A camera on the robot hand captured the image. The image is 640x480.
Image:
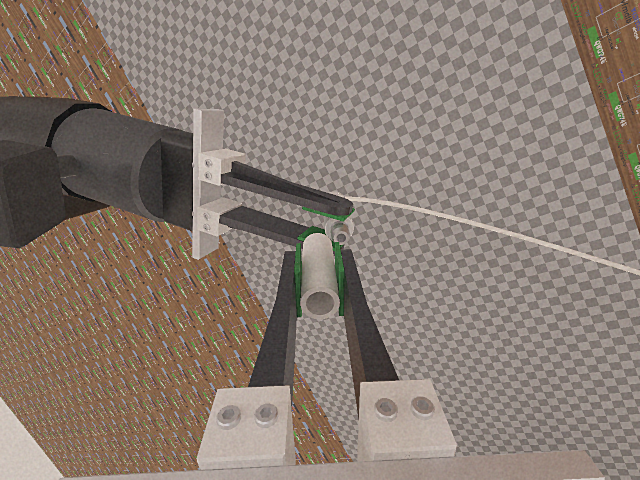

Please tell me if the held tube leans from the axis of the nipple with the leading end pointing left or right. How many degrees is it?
0°
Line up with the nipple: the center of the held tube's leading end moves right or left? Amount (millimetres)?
right, 14 mm
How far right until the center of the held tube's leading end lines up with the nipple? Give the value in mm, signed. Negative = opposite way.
14
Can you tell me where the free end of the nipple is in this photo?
(341, 238)
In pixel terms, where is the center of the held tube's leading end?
(317, 246)
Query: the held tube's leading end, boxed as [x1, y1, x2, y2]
[302, 232, 331, 258]
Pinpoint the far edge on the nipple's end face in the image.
(341, 244)
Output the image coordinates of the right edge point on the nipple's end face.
(348, 237)
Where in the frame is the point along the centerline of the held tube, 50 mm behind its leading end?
(320, 299)
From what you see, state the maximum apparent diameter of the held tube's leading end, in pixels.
29 px
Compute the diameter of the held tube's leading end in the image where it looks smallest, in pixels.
26 px
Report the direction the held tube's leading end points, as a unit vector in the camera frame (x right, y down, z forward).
[-0.04, -0.42, 0.91]
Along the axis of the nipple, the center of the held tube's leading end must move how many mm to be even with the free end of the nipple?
9 mm
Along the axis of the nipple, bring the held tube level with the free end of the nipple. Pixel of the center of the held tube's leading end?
(317, 239)
